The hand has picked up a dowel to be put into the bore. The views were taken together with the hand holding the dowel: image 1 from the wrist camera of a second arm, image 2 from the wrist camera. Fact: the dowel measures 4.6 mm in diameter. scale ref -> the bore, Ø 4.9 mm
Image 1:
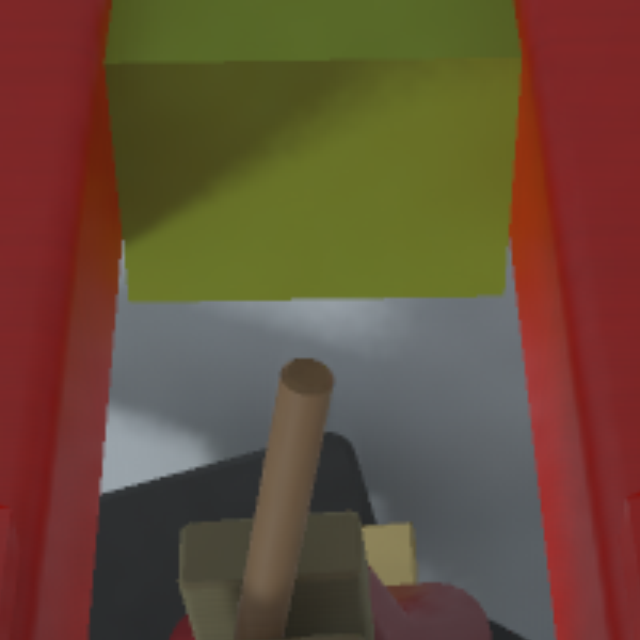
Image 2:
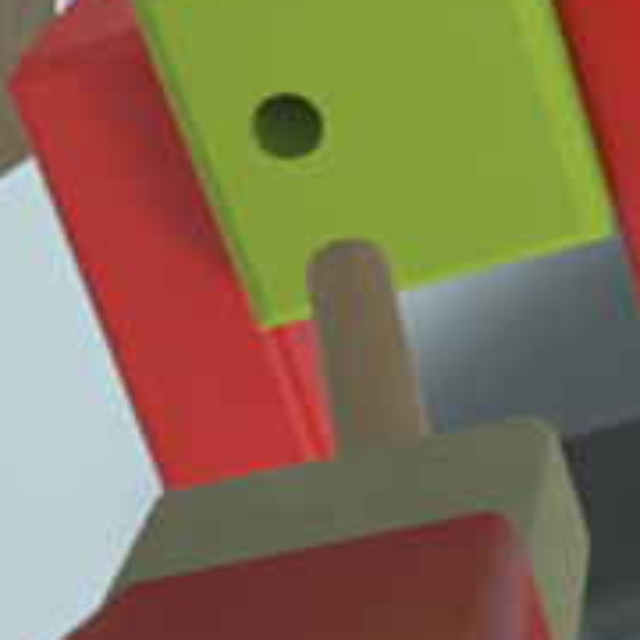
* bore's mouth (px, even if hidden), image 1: (388, 166)
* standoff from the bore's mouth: 24 mm
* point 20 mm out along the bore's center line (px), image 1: (385, 345)
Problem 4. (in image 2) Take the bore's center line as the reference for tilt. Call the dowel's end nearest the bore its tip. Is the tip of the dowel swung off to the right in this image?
No.
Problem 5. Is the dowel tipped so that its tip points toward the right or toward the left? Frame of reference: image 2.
Its tip points toward the left.
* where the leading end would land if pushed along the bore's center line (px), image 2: (376, 91)
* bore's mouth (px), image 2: (287, 126)
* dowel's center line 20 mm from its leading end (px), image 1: (276, 541)
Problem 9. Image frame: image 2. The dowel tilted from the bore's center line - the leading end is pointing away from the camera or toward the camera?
toward
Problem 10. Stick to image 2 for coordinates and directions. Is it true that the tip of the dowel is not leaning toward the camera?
No
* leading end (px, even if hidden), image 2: (346, 268)
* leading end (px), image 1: (308, 372)
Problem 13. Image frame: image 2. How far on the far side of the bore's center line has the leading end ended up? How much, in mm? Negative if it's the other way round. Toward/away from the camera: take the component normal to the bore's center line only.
-4
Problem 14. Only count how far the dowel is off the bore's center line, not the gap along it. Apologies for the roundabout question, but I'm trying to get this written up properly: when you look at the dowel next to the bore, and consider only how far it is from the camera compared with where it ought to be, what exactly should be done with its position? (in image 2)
Move it farther from the camera
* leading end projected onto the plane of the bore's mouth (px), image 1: (304, 160)
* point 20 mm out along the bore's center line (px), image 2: (248, 274)
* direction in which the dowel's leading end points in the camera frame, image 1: [0.15, -0.86, -0.48]
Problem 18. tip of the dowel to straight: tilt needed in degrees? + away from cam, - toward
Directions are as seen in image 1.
-8°
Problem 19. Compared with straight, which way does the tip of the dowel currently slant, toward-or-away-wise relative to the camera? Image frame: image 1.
Away from the camera
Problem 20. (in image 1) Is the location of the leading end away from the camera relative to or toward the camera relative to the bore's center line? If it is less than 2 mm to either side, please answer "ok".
ok
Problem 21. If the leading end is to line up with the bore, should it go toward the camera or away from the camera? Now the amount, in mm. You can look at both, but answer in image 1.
1 mm toward
